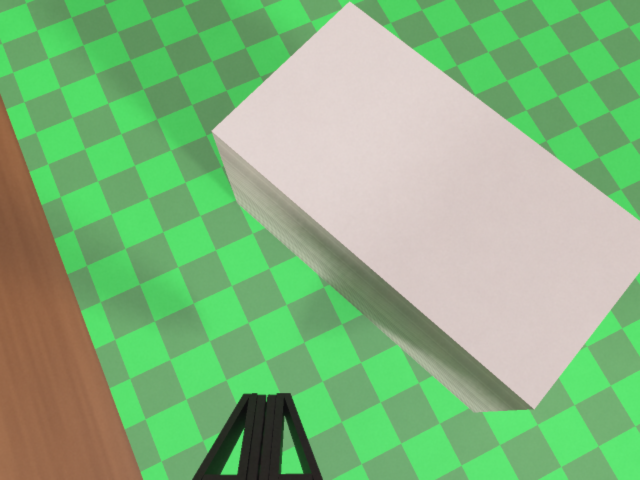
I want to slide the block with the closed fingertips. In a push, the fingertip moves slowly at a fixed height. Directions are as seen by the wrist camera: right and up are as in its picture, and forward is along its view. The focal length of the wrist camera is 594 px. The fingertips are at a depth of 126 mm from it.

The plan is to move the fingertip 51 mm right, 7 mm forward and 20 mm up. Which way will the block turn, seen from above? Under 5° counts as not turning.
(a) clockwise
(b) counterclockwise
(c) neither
b
